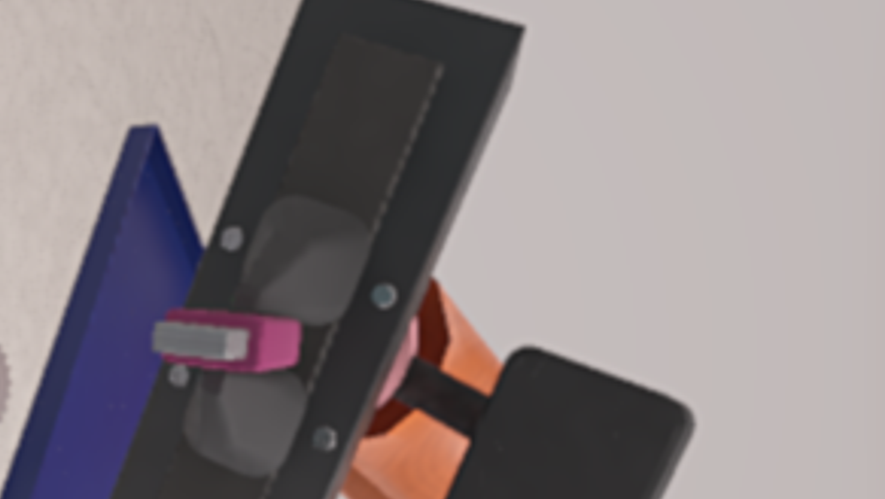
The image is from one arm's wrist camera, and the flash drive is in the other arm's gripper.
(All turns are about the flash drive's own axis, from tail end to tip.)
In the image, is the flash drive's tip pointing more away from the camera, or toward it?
toward
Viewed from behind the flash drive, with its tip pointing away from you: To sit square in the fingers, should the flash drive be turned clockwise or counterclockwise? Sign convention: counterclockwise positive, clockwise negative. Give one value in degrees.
16.1
